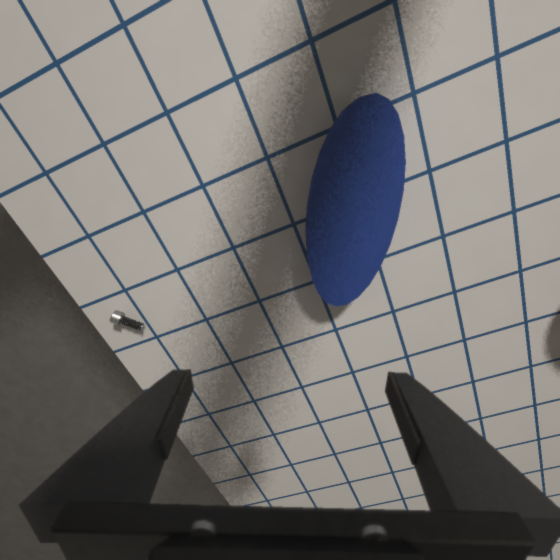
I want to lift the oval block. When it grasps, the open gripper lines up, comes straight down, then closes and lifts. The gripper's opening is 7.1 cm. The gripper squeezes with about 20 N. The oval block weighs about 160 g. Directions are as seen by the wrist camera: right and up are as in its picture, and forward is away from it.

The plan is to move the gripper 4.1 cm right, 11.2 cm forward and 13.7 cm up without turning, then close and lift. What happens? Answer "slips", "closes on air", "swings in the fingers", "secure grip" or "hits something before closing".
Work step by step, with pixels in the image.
Open fingertips: (291, 141) and (390, 141)
Their height above the table: -0.2 cm
Way in: a finger hits the oval block at (404, 135).
Answer: hits something before closing

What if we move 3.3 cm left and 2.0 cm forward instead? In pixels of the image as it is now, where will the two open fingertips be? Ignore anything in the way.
(129, 364) and (292, 366)

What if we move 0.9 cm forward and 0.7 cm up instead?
(198, 353) and (378, 355)

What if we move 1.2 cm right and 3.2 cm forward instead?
(237, 357) and (389, 359)

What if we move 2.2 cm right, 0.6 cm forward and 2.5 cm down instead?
(252, 439) and (438, 443)

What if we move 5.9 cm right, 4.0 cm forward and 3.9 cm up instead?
(332, 275) and (478, 275)

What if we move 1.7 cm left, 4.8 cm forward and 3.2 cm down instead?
(185, 411) and (322, 413)

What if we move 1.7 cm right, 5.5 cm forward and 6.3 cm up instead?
(252, 230) and (383, 230)
